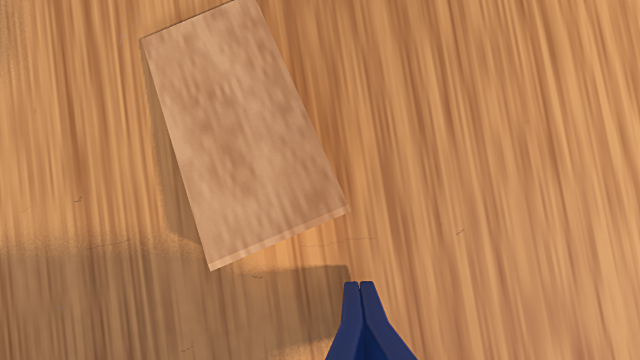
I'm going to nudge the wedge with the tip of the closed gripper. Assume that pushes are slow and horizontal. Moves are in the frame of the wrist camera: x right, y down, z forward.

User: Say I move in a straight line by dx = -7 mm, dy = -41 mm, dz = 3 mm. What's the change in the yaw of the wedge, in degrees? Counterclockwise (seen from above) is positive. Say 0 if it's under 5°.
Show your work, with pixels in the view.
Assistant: The push goes from (358, 311) to (337, 186).
In the view, it goes mostly up.
The center of mass is at (251, 150).
The push's line passes right of the center of mass.
Pushing up, right of the center of mass, turns it counterclockwise.
Answer: 19
